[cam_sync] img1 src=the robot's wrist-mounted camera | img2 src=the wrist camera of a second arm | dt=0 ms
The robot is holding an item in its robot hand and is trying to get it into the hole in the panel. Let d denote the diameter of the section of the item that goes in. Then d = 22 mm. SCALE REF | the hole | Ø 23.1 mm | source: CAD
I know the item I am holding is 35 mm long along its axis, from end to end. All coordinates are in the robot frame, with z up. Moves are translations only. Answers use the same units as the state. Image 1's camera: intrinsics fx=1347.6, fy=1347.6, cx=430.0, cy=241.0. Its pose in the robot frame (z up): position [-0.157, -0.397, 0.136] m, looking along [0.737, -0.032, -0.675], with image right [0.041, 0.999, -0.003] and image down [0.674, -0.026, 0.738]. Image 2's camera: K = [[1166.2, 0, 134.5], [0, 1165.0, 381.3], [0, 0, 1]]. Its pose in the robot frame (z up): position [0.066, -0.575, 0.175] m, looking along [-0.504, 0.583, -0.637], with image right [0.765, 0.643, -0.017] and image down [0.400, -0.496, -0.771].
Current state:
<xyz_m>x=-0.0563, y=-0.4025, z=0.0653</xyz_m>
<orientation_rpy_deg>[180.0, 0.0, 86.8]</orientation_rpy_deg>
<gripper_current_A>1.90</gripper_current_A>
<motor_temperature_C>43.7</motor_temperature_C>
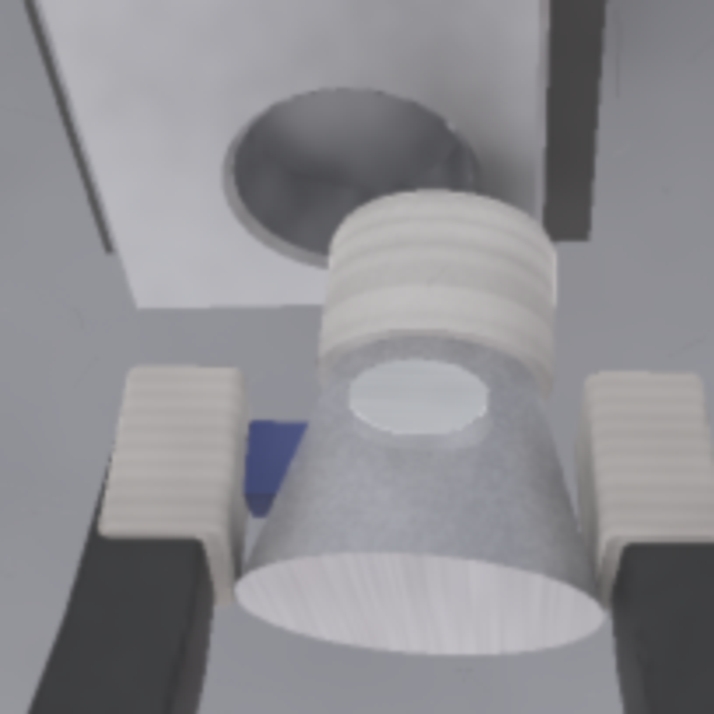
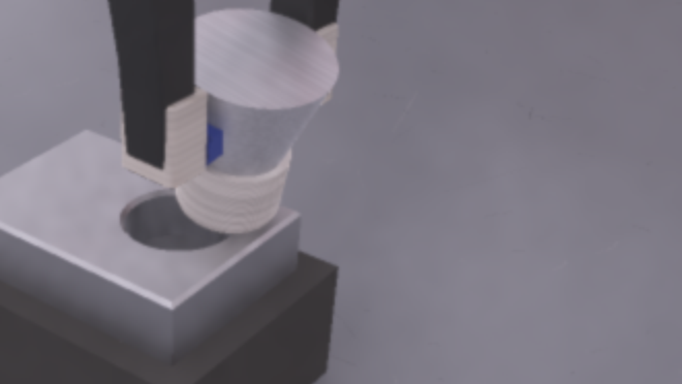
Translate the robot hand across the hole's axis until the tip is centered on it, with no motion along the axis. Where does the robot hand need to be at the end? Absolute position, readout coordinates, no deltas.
x=-0.0622, y=-0.4112, z=0.0653
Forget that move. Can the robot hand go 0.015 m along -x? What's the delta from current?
x=-0.0150, y=0.0000, z=0.0000
